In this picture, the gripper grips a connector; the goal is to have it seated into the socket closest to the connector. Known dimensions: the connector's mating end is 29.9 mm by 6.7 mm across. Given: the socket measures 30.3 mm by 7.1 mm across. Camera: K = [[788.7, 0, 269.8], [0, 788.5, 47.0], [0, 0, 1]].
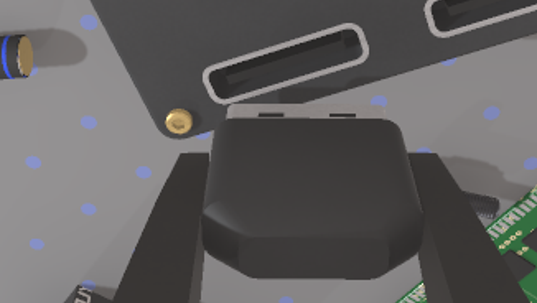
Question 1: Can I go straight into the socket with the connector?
No. Tilt the connector's back end 4° away from the camera, pivoting on its leading end. Twist it 20° counterclockwise, as seen from its back end. Move the connector 3.5 mm left and 8.2 mm toward the camera. Then guide it straight in.
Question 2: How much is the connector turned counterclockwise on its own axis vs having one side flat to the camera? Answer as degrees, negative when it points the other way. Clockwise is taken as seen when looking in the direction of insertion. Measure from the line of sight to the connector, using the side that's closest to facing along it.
-4
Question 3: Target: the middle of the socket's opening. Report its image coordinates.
(284, 64)
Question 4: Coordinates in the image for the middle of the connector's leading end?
(305, 118)
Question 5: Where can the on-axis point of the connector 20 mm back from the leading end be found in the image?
(309, 179)
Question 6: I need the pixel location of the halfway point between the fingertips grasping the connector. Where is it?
(307, 167)
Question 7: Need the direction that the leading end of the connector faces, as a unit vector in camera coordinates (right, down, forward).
[0.01, -0.44, 0.90]
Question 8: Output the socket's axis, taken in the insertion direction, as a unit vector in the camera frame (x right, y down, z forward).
[0.00, -0.49, 0.87]
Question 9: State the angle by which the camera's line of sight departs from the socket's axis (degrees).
31
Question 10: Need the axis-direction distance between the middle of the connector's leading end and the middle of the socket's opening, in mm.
6.6
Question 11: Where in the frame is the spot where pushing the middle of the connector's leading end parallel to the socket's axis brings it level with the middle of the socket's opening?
(304, 99)
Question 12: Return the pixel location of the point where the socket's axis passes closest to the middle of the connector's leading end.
(285, 82)
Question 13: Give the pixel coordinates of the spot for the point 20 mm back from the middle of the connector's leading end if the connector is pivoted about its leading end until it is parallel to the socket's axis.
(310, 185)
